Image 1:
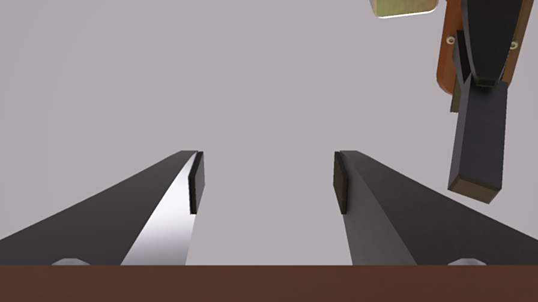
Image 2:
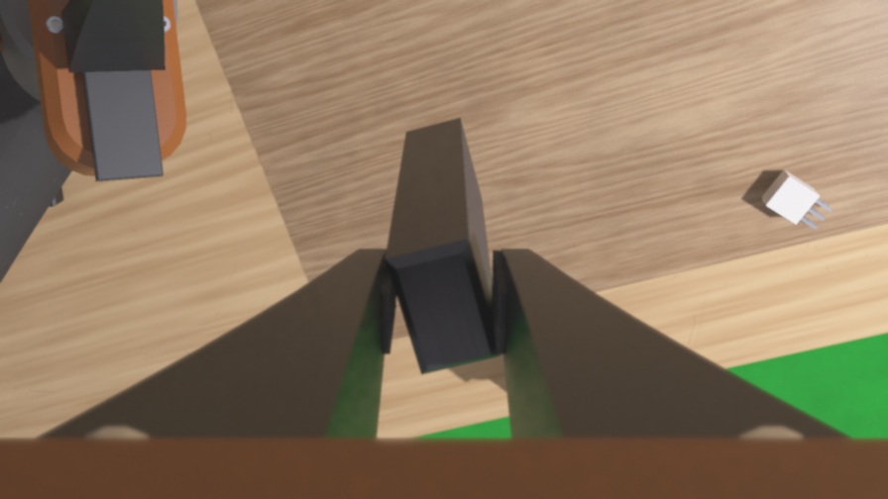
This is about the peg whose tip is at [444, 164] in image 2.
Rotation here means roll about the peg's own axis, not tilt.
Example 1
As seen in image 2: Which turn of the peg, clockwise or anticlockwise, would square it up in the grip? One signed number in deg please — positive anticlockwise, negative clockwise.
-15

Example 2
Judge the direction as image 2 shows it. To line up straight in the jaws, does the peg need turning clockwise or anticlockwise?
Clockwise
